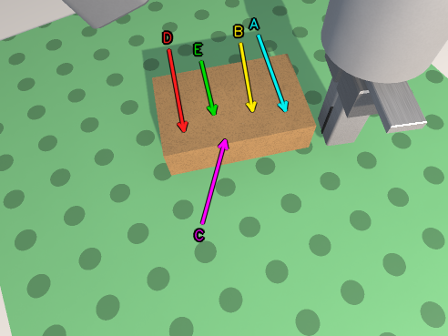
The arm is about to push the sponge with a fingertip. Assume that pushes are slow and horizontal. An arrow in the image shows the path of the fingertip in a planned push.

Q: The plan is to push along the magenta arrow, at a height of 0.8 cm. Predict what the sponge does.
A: It slides along with almost no turn.
